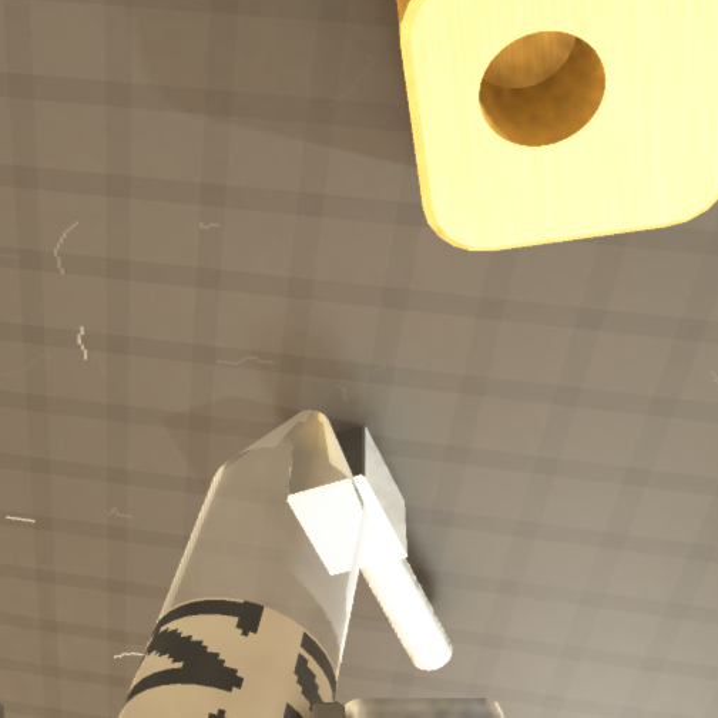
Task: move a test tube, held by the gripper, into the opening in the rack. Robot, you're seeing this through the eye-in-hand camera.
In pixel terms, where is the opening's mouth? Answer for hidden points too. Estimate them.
(541,90)

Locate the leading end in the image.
(312,424)

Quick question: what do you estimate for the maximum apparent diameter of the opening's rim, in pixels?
131 px

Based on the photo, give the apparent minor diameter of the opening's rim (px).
111 px

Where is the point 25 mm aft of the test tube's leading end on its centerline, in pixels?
(238,678)

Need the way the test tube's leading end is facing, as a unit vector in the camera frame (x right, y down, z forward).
[0.29, -0.53, 0.80]

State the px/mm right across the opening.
8.6

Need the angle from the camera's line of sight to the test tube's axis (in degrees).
38.4°

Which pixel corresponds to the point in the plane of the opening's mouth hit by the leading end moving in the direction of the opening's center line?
(334,114)

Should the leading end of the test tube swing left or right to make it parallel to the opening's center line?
left

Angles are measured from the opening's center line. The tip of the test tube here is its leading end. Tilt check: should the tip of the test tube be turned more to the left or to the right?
left

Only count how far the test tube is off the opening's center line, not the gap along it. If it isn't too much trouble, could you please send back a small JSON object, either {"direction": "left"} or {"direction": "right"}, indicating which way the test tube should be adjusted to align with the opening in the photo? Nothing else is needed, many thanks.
{"direction": "right"}
